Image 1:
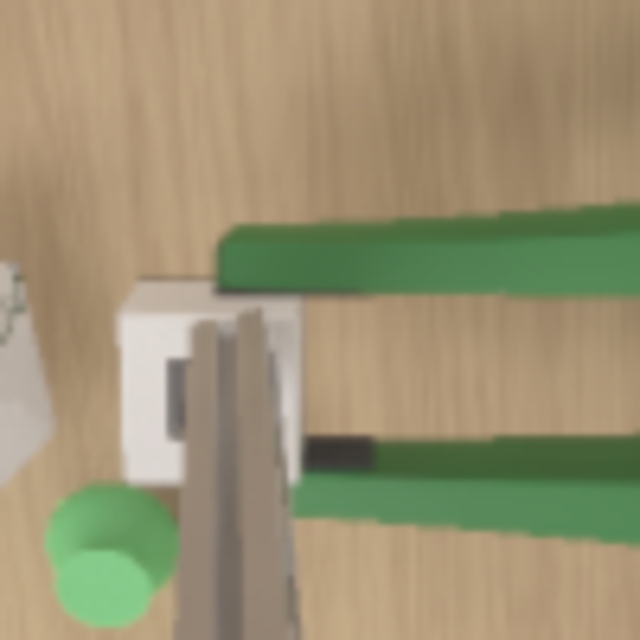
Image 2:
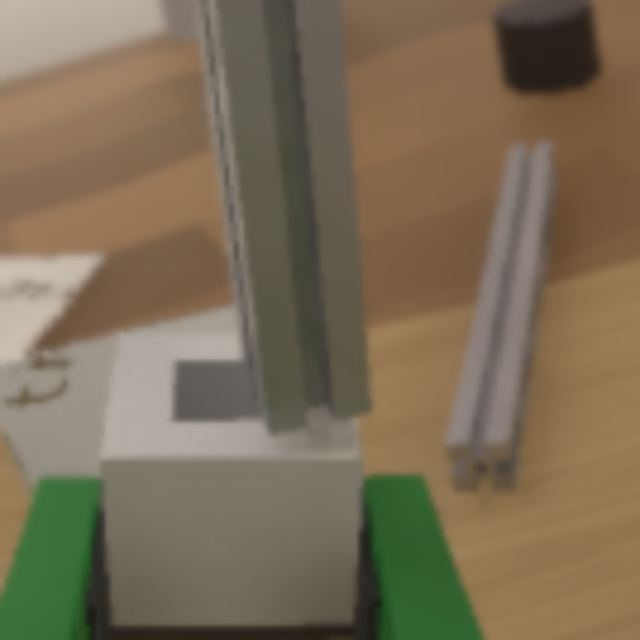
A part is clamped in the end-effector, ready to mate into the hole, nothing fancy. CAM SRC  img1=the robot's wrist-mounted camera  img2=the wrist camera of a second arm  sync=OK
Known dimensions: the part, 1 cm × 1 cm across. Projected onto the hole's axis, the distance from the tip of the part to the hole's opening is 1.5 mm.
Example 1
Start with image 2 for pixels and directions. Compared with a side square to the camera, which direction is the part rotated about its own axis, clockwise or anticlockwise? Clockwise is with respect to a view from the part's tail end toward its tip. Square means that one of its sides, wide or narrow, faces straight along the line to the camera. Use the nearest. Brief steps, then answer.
Across its tip, its midline runs from x=256, y=407 to x=356, y=383
Square to the camera, that would run from x=255, y=400 to x=358, y=390
So it's rolled about 12° anticlockwise
Final answer: Anticlockwise
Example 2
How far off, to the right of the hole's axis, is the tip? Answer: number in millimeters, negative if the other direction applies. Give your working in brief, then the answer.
Tip at x=306, y=395, hole at x=231, y=389
Gap along the axis ≈ 1.5 mm
Pushed straight in, it lands at x=306, y=408
Its miss has a component of 75.6 px to the right
Scale that way ≈ 10.2 px/mm
Offset = 75.6 / 10.2 = 7.4 mm
Final answer: 7.4
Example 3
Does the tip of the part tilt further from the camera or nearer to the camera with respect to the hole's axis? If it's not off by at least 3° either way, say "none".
Further
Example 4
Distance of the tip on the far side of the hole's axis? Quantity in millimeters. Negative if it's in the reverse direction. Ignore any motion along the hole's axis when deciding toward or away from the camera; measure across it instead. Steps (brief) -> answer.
Image 2: tip at x=306, y=395, hole at x=231, y=389
Image 1: tip at x=234, y=350, hole at x=209, y=399
Let g be the gap along the axis, d the offset away from image 2's camera, and s the offset to the right in image 2
s ≈ 7.4 mm
In image 2 it looks -0.6 mm out along the axis: 0.85 g + 0.52 d - 0.02 s = -0.6
In image 1 it looks 1.2 mm across the axis (right is positive): -0.96 d - 0.27 s = 1.2
Solving: g = 1.5 mm, d = -3.3 mm
Final answer: -3.3
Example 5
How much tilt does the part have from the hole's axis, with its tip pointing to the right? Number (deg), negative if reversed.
6
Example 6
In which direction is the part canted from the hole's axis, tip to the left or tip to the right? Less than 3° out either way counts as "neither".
Right
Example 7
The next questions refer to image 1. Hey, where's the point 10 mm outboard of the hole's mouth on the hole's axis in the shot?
x=202, y=420
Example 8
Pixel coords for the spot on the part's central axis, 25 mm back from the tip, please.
x=236, y=423
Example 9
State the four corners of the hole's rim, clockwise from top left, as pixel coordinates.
x=165, y=357, x=251, y=358, x=252, y=440, x=167, y=439
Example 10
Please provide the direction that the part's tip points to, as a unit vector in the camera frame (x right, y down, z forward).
[-0.02, -0.26, 0.97]
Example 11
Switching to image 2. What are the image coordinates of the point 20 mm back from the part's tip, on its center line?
x=287, y=215
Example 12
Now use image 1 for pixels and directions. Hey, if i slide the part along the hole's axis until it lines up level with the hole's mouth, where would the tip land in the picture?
x=235, y=347
